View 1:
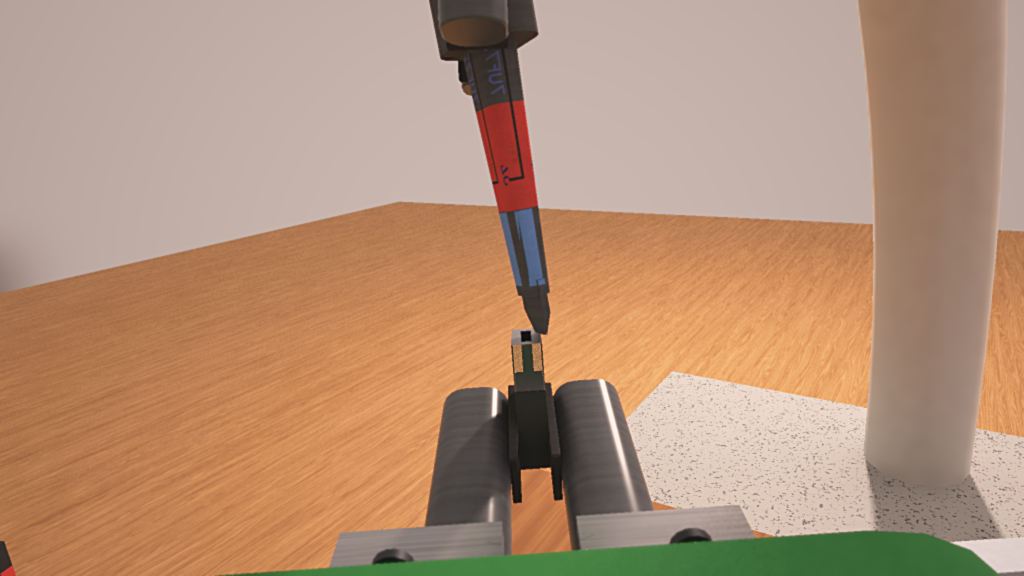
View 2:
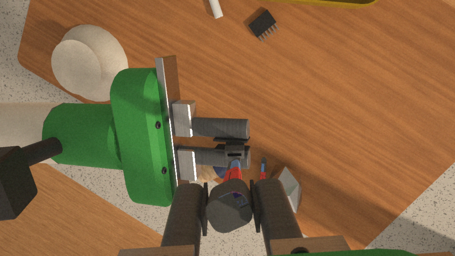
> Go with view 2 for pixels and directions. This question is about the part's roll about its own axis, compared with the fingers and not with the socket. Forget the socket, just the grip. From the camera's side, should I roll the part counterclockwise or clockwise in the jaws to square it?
clockwise
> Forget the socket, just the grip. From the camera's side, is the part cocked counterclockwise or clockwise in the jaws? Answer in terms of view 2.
counterclockwise
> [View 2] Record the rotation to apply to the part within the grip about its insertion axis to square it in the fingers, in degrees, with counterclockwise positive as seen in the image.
-24.6°
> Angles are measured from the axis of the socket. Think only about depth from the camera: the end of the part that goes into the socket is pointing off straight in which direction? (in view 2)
Away from the camera
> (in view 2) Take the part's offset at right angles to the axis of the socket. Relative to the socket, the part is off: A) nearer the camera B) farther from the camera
B
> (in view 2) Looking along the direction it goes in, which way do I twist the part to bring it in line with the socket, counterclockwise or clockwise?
Twist it 25.2° clockwise.
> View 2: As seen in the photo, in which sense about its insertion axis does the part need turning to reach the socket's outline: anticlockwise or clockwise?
clockwise
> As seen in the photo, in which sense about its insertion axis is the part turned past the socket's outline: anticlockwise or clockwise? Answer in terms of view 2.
anticlockwise
